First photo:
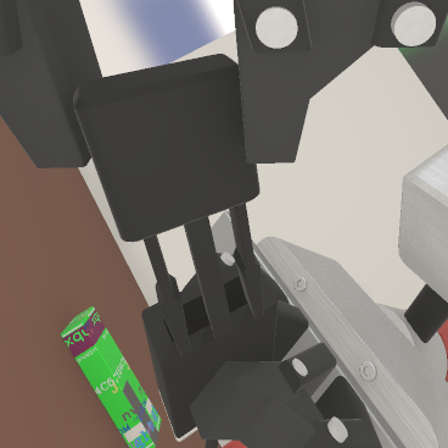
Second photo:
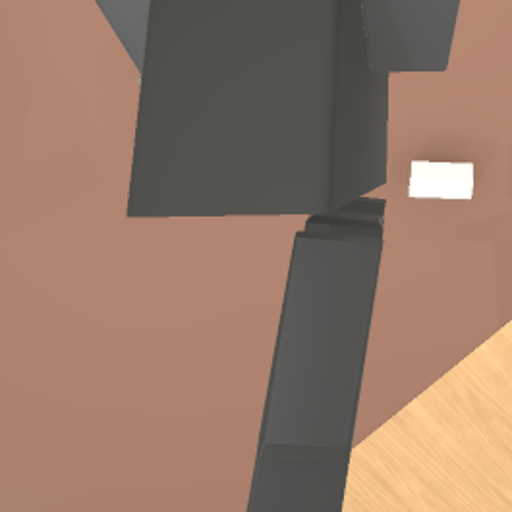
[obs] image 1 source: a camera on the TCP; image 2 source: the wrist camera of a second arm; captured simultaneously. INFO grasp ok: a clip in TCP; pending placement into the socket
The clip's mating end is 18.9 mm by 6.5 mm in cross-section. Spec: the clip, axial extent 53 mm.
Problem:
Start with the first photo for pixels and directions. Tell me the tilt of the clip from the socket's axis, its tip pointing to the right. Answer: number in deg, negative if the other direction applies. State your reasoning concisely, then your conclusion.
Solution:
Tip at (220, 322)
50 mm back along its center line: (164, 95)
If it were straight, that would be at (208, 107)
The difference has a component of 44.1 px to the left
At about 7.35 px/mm, that's 44.1 / 7.35 = 6.0 mm
Its tail end leans asin(6.0 / 50) = 7° that way, so its tip points to the right
Answer: 7
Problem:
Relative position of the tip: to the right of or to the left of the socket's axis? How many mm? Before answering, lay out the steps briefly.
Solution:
Tip at (220, 322), socket at (211, 306)
Gap along the axis ≈ 1.7 mm
Pushed straight in, it lands at (220, 327)
Its miss has a component of 7.3 px to the right
Scale that way ≈ 4.92 px/mm
Offset = 7.3 / 4.92 = 1.5 mm
Answer: 1.5 mm right
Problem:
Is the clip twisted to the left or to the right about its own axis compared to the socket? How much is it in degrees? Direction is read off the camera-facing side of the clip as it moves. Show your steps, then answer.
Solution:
Across its tip, its midline runs from (177, 342) to (258, 304)
Matched to the socket, that would run from (179, 347) to (256, 300)
So it's rolled about 9° to the left
Answer: 9 deg left
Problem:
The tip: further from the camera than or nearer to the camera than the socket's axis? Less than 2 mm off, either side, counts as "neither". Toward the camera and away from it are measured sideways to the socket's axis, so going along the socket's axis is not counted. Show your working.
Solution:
The first photo: tip at (220, 322), socket at (211, 306)
The second photo: tip at (347, 214), socket at (285, 195)
Let g be the gap along the axis, d the offset away from the first photo's camera, and s the offset to the right in the first photo
s ≈ 1.5 mm
In the first photo it looks -3.3 mm out along the axis: 0.55 g + 0.83 d - 0.01 s = -3.3
In the second photo it looks 1.8 mm out along the axis: 1.0 g + 0.01 d + 0.09 s = 1.8
Solving: g = 1.7 mm, d = -5.1 mm
Answer: Nearer
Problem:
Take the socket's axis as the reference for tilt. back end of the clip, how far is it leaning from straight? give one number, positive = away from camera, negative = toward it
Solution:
+6°
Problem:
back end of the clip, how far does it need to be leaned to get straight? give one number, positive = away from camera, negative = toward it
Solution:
-6°
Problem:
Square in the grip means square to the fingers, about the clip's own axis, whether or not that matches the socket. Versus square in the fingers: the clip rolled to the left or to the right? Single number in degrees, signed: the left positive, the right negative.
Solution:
-25
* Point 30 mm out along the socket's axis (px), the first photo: (204, 201)
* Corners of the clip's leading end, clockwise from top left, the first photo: (174, 328), (253, 293), (264, 316), (181, 356)
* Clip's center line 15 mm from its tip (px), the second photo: (316, 401)
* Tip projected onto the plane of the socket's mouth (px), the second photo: (348, 194)
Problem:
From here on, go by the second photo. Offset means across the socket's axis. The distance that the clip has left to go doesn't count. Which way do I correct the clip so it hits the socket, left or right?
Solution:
left
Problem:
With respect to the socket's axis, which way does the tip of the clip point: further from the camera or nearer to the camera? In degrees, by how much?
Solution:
6 deg nearer
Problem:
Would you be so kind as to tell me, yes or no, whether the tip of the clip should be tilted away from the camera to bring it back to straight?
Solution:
Yes
